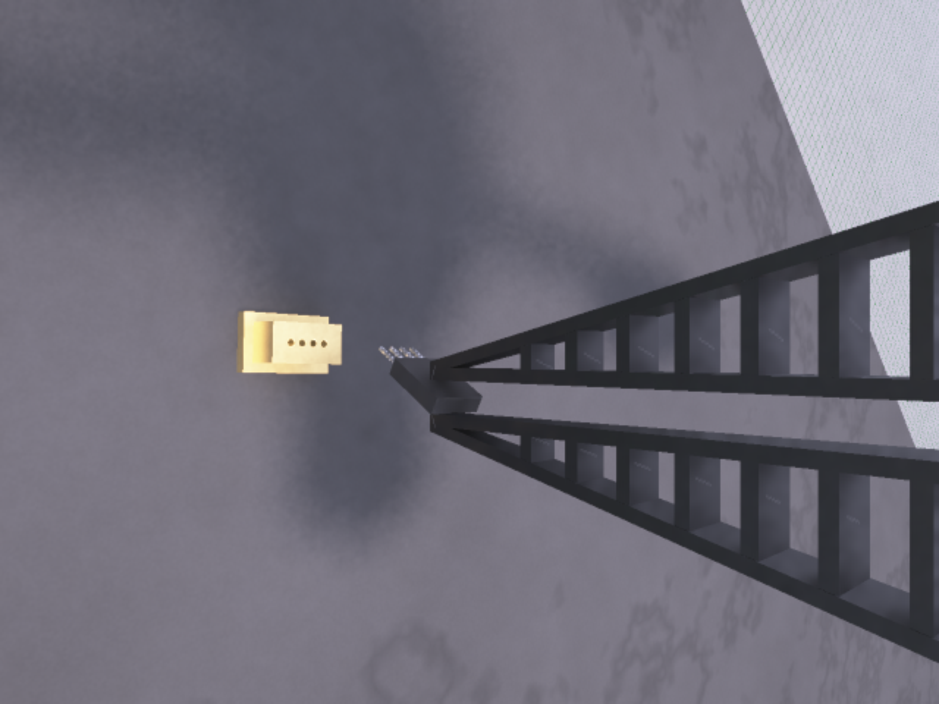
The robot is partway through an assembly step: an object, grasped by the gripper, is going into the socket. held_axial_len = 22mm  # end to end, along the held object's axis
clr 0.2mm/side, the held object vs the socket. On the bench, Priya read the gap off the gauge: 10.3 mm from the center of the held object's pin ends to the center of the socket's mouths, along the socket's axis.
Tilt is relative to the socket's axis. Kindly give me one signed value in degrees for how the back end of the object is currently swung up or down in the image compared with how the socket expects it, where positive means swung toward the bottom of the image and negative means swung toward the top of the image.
+29°
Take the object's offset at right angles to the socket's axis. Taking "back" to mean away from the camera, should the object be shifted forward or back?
forward
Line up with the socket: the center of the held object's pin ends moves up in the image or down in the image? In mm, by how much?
1.3 mm up
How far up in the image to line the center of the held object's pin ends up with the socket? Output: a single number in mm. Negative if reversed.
1.3
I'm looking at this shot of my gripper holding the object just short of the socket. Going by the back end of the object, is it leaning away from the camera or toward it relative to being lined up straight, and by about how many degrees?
Toward the camera, 3°
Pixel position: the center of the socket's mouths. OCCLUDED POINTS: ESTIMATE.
[308, 343]
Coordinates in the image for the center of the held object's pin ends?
[396, 348]
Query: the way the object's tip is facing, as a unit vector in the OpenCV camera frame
[-0.58, -0.49, 0.65]
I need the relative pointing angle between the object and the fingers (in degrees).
29
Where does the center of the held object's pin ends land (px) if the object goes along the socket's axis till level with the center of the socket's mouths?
[365, 348]
